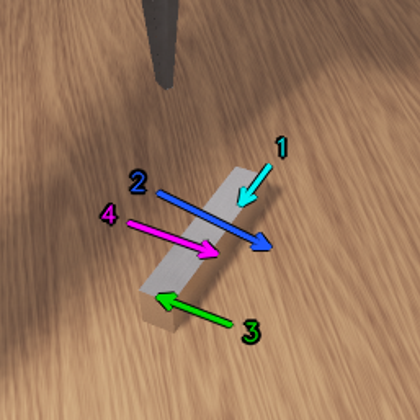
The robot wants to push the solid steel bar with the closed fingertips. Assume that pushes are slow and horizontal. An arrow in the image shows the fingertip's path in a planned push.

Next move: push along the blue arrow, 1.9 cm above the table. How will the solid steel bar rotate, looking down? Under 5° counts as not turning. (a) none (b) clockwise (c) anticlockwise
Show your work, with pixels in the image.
The push goes from (159, 193) to (268, 246).
In the image, it goes mostly right.
The center of mass is at (206, 245). Projected to the push's height, it's at (206, 239).
The push's line passes above the center of mass.
Pushing right, above the center of mass, turns it clockwise.
Answer: b
